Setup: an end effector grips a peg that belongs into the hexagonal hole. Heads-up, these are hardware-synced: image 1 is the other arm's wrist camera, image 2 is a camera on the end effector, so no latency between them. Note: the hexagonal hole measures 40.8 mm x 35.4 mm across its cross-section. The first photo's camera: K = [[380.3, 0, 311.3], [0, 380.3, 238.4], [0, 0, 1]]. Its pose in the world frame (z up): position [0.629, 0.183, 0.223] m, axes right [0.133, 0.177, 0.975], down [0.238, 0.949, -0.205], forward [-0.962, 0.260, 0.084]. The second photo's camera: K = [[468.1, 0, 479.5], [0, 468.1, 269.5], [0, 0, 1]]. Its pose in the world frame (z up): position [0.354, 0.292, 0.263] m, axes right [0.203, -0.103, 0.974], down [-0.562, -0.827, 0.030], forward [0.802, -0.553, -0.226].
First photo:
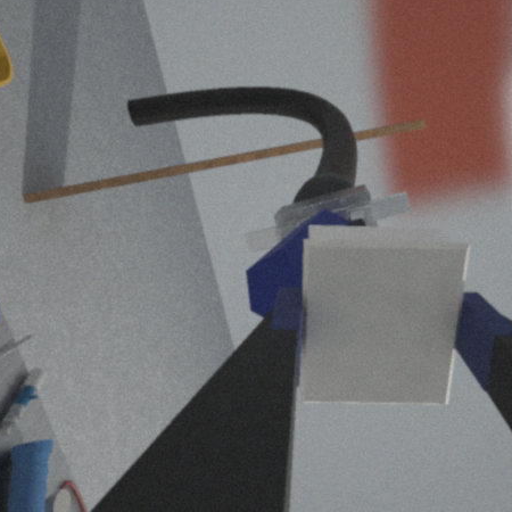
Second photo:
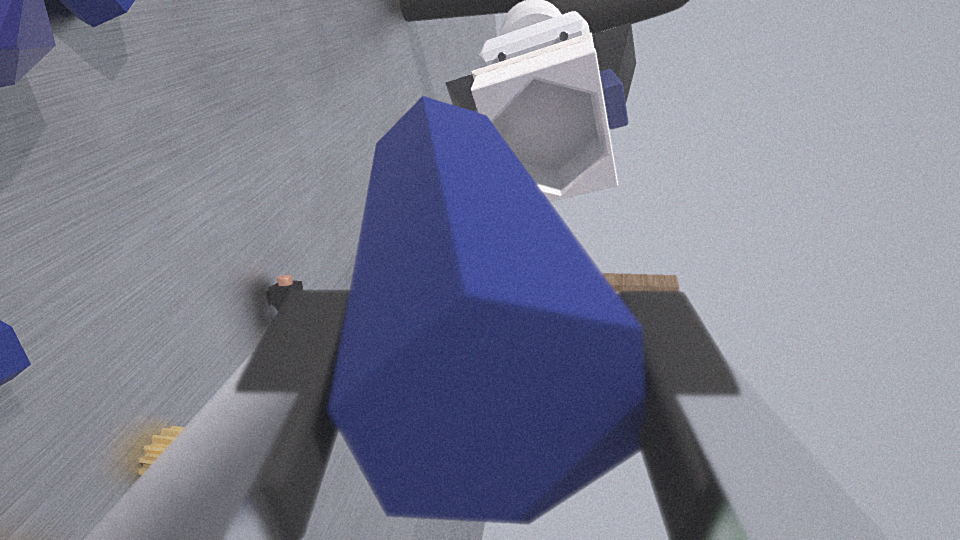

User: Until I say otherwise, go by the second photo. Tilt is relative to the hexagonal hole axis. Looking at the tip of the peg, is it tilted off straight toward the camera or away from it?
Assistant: Away
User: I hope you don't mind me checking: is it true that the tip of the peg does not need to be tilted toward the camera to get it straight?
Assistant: No
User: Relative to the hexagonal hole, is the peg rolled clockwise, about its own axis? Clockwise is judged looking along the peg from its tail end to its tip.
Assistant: yes
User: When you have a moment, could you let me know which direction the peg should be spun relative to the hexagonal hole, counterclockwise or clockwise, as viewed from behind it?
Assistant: Counterclockwise
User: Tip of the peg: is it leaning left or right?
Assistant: Left.
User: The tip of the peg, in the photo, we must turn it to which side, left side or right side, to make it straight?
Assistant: right
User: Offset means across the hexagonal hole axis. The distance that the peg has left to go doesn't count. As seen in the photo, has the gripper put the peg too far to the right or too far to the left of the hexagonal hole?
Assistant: It has put it too far to the left.
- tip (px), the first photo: [283, 291]
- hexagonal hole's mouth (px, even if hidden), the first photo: [367, 293]
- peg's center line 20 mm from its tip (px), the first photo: [295, 275]
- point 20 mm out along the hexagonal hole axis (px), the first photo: [359, 272]
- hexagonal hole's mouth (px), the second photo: [547, 140]
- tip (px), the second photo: [439, 160]
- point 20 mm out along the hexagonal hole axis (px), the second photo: [550, 161]
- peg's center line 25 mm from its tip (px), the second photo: [446, 191]
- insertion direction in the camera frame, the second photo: [0.08, -0.56, 0.82]
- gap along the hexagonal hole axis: 30.0 mm
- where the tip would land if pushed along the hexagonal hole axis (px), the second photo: [453, 128]
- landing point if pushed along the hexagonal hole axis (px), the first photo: [278, 326]
